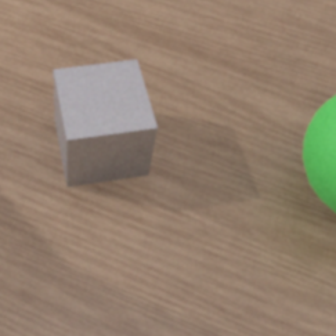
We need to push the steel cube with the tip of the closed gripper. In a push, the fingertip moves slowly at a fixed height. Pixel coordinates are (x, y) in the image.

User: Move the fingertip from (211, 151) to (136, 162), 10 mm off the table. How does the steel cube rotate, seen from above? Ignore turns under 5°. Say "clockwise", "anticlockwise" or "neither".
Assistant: clockwise
